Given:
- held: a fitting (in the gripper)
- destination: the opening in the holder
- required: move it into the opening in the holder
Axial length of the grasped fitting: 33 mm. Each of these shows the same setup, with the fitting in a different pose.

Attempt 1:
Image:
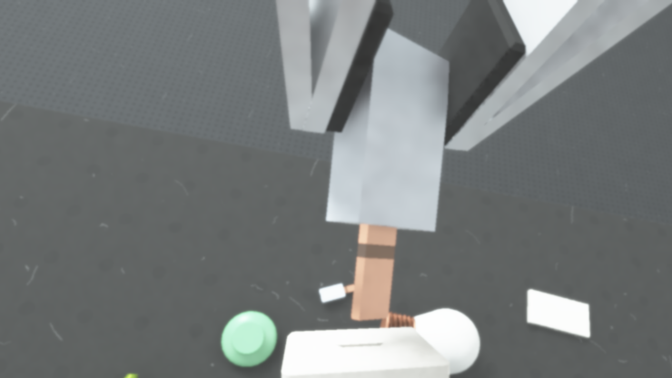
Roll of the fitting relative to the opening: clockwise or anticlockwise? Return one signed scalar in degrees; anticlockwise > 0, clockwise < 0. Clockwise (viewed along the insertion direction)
25

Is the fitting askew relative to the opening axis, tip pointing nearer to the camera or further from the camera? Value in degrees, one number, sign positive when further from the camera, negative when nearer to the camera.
-1

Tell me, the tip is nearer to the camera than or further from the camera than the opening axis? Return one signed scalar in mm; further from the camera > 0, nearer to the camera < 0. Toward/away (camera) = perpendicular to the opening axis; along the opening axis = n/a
-1
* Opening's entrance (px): (360, 344)

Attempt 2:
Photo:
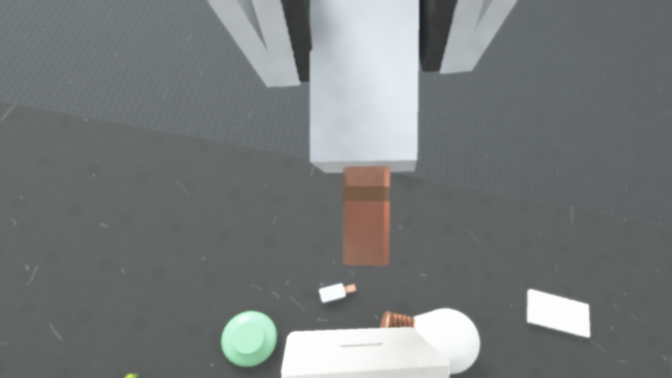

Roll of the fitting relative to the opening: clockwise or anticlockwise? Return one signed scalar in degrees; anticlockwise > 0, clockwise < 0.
-16

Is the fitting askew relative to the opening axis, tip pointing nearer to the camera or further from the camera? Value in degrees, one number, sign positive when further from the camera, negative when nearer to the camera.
0

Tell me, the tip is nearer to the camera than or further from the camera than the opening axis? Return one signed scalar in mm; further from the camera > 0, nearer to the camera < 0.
-3
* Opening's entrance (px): (360, 344)

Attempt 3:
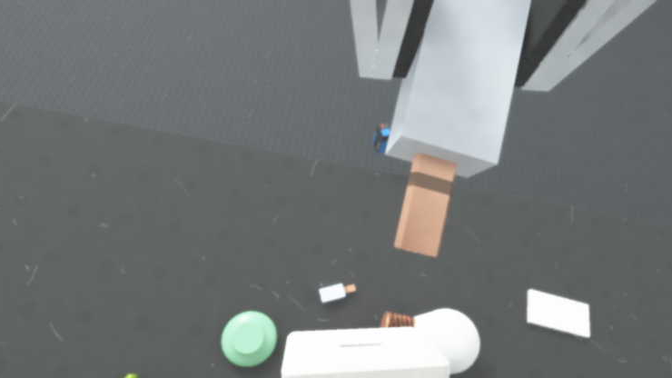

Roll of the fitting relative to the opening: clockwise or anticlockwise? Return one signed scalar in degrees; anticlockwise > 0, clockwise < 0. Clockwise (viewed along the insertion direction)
0

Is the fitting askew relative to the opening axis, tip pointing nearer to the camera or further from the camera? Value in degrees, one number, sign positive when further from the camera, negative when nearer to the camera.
-7

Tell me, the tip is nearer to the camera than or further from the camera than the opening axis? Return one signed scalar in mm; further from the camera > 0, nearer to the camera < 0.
-2
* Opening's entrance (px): (360, 344)

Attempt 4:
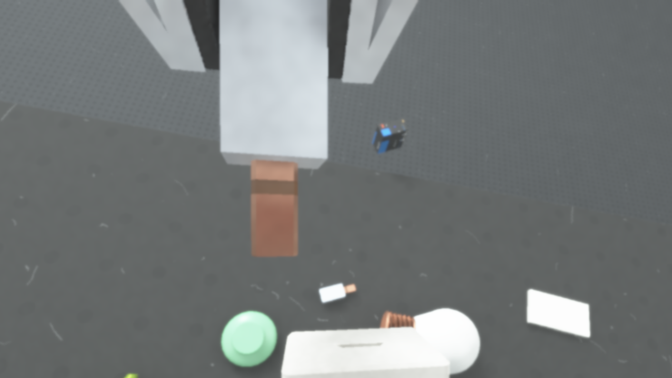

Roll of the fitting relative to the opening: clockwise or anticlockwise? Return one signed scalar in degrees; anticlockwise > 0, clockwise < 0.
7

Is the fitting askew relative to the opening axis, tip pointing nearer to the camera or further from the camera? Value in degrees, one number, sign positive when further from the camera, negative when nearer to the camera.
0
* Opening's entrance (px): (360, 344)

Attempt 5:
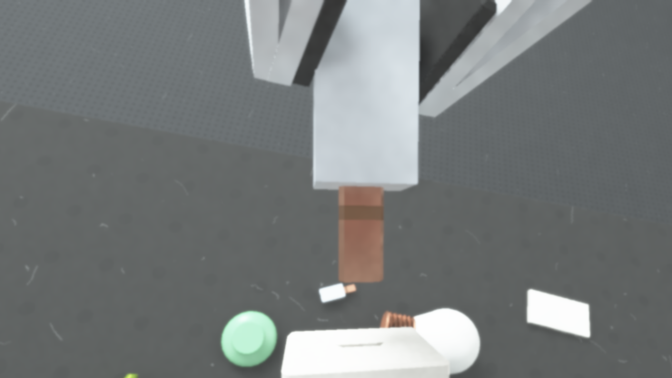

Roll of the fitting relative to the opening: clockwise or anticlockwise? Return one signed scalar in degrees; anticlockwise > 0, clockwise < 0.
0

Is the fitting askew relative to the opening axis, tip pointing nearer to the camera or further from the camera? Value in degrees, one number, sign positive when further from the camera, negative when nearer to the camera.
0

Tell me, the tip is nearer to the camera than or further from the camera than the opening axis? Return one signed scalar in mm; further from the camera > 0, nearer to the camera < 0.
-1
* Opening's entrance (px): (360, 344)

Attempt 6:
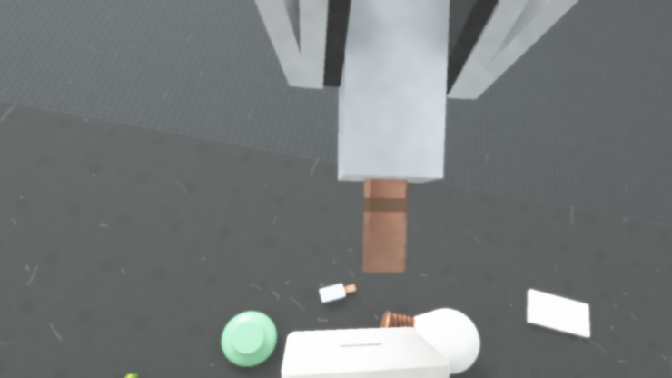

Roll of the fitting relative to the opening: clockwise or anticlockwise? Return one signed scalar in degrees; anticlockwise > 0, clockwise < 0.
0

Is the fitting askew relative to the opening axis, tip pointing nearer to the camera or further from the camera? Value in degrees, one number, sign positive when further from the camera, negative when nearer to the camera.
3

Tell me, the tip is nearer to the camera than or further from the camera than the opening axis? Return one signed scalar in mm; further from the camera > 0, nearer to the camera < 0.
0
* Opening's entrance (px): (360, 344)

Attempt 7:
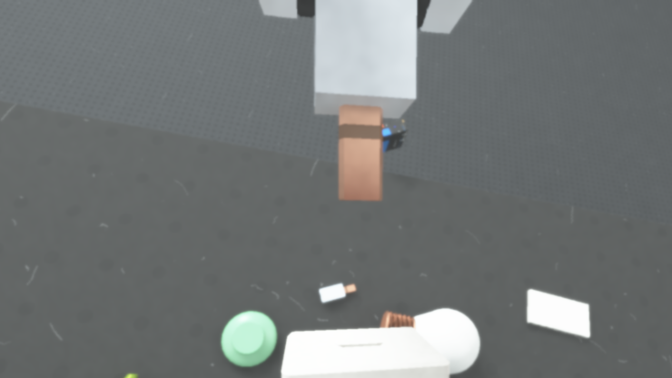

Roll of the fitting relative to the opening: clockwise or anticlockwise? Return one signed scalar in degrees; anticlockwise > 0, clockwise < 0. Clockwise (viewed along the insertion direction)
0

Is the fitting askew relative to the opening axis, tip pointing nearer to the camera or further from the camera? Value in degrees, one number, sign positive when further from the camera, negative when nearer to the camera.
0

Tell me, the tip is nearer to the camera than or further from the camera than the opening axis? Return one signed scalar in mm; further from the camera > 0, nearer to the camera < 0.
0
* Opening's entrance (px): (360, 344)

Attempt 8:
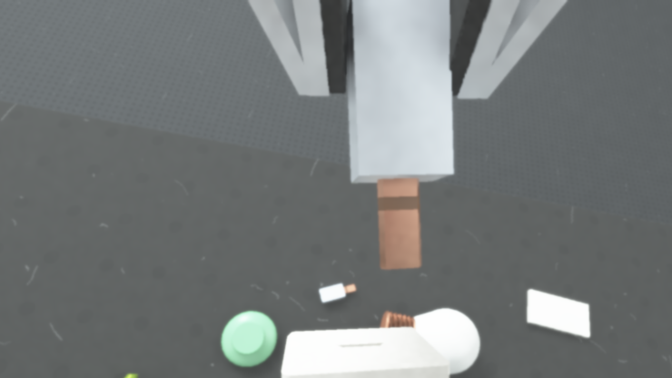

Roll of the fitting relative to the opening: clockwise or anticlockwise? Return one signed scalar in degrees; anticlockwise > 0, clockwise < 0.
0

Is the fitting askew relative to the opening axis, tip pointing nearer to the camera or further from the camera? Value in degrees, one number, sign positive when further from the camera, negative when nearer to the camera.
1

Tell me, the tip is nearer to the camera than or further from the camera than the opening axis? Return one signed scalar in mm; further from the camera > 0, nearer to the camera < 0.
2
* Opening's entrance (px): (360, 344)
